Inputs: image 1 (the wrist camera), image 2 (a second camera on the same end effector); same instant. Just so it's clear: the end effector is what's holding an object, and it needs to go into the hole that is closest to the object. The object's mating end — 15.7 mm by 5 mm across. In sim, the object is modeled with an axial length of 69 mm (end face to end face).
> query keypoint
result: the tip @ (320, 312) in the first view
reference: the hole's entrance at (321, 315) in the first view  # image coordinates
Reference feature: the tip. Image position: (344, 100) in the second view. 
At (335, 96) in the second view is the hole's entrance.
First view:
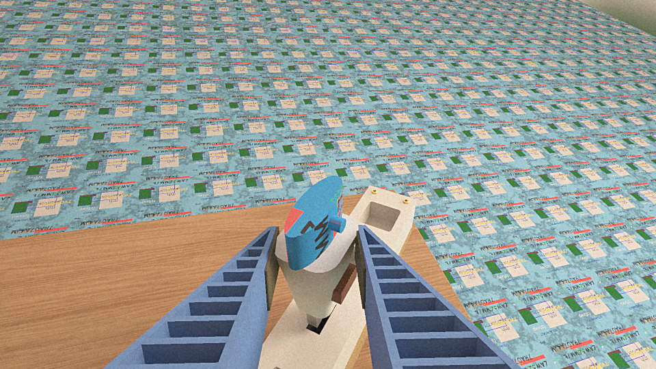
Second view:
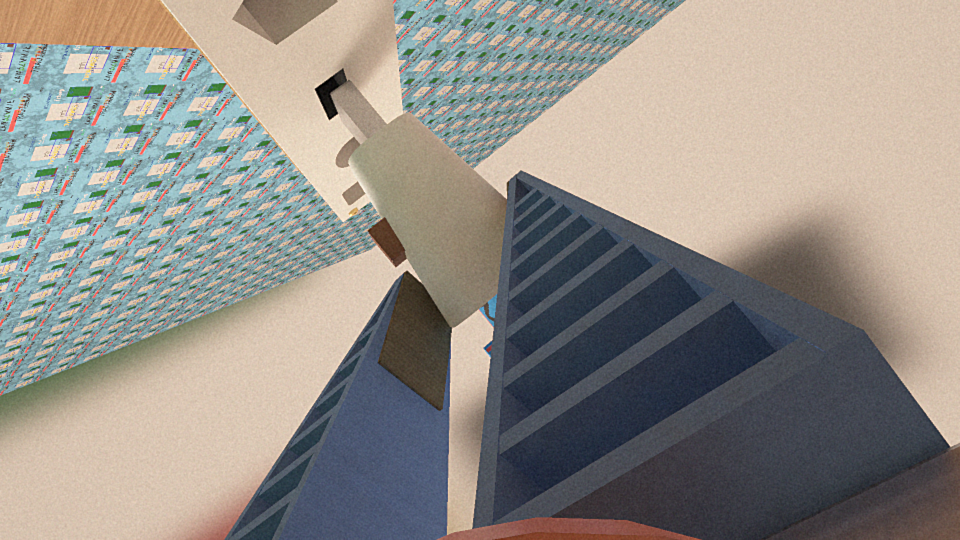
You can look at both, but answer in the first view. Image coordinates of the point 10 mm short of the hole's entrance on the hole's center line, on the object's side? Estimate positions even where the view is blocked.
(321, 303)
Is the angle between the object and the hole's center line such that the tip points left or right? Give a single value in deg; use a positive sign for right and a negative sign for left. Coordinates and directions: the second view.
0
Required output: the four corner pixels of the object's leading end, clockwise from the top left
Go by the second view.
(330, 93), (348, 79), (357, 107), (340, 119)
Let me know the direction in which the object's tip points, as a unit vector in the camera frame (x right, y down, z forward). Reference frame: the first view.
[0.01, 0.77, 0.63]
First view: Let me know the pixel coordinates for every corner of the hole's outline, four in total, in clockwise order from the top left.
(323, 298), (336, 304), (319, 334), (305, 328)
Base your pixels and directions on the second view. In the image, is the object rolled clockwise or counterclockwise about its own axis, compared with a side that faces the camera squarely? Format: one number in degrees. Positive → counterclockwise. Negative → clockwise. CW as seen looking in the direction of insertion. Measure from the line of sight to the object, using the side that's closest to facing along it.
-8
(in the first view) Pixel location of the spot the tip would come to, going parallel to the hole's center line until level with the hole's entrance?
(320, 314)
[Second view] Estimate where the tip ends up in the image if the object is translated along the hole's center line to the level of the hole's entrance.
(339, 94)
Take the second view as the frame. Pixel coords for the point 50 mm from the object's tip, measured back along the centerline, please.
(493, 279)
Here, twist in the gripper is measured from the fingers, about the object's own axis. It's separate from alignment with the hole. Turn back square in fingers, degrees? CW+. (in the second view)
-28°
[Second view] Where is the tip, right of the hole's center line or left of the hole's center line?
right
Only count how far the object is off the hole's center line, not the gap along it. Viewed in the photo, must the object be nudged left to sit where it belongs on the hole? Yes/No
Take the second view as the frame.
Yes
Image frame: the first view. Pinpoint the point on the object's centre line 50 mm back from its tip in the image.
(316, 239)
